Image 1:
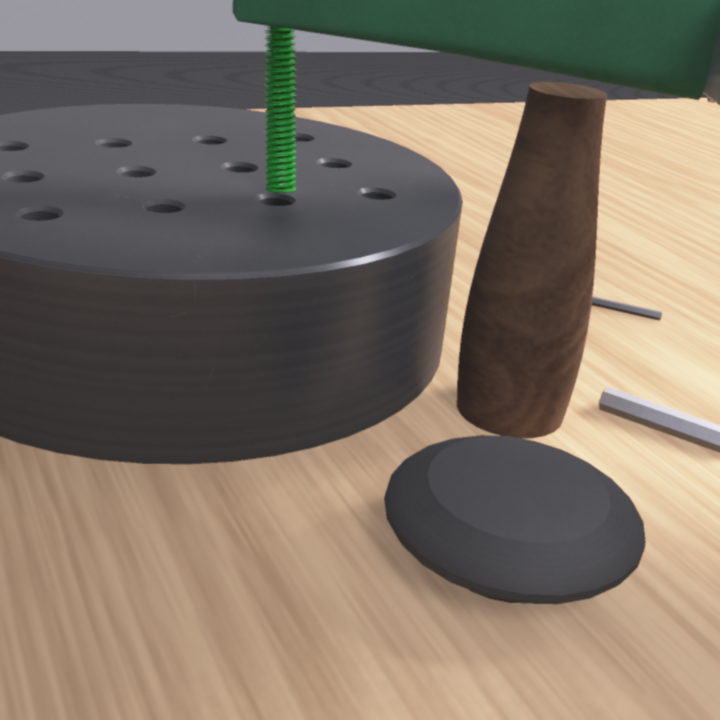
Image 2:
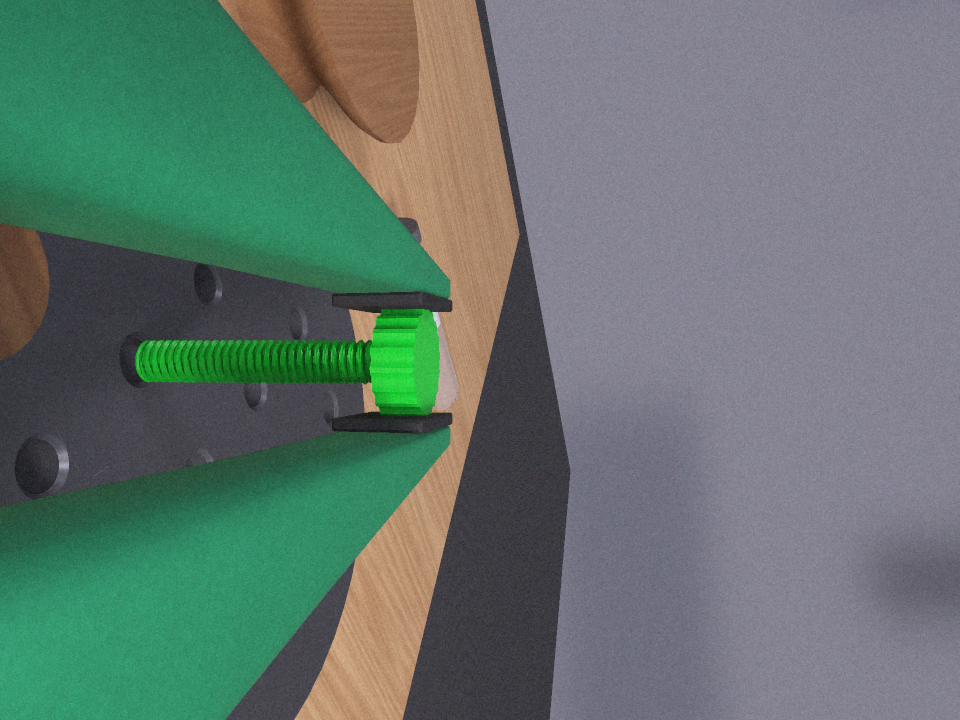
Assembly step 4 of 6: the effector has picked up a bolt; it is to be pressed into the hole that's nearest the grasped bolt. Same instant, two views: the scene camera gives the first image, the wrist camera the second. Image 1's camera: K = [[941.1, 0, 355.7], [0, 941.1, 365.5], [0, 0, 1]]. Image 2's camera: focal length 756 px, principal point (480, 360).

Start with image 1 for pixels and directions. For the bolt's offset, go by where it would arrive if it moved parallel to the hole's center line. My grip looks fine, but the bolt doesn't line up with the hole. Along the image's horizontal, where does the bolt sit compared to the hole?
To the right of it.
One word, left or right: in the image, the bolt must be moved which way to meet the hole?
left
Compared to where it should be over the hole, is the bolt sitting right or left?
right
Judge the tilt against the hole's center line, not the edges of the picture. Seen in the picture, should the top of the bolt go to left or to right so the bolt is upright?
right
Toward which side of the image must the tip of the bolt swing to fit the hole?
Left
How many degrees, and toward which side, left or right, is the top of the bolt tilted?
3 degrees, left
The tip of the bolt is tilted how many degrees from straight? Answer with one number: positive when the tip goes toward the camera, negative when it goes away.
+5°
